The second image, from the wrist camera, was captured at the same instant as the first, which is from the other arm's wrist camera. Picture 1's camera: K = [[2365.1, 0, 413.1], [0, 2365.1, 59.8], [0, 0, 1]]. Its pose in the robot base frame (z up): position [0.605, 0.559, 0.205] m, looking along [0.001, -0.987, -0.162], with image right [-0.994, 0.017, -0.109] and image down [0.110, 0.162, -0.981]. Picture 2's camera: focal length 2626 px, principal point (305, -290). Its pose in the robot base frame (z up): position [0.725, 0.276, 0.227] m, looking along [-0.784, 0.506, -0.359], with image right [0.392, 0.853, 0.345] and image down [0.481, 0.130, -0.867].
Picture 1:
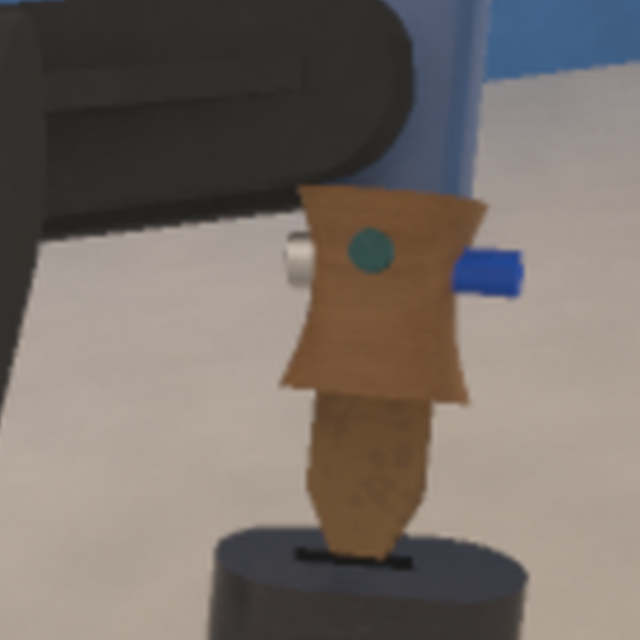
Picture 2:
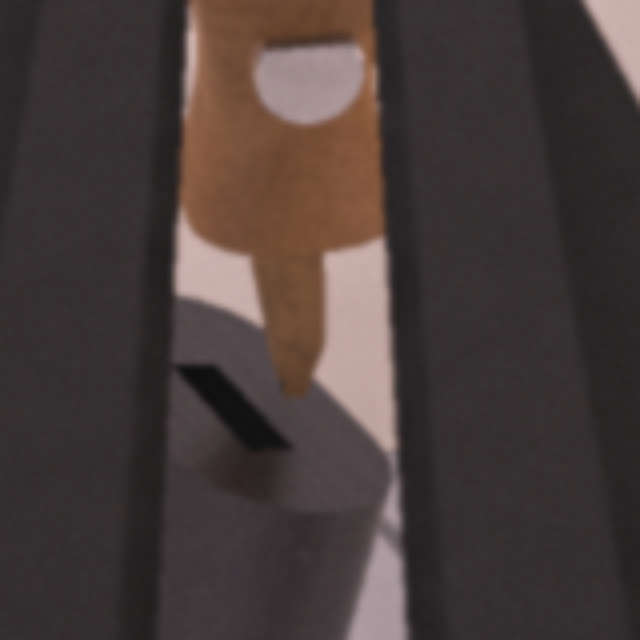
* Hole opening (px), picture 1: (353, 559)
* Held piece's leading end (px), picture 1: (359, 555)
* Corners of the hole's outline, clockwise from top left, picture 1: (293, 547), (412, 556), (414, 570), (293, 561)
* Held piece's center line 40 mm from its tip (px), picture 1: (403, 95)
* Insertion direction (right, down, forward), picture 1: [-0.10, 0.98, 0.15]
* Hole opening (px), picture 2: (231, 406)
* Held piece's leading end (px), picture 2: (288, 377)
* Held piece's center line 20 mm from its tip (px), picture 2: (284, 93)
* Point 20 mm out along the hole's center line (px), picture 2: (310, 111)
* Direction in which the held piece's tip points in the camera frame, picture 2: [0.01, 0.95, 0.33]
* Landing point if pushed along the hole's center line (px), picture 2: (281, 403)
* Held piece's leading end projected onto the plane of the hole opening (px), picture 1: (356, 575)
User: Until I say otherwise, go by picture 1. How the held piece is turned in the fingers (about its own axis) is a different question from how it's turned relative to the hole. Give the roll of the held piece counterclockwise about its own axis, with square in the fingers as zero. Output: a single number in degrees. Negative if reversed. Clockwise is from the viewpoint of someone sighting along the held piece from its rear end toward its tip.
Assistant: 10.9
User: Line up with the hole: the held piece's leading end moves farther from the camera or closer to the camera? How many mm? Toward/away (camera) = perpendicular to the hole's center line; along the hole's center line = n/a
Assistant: Farther, 3.8 mm
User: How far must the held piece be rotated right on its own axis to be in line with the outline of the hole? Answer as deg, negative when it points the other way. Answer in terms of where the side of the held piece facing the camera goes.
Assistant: 18.0
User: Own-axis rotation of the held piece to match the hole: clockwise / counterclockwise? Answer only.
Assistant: Counterclockwise
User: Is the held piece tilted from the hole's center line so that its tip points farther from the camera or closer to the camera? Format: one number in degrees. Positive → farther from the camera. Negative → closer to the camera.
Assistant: -16.7
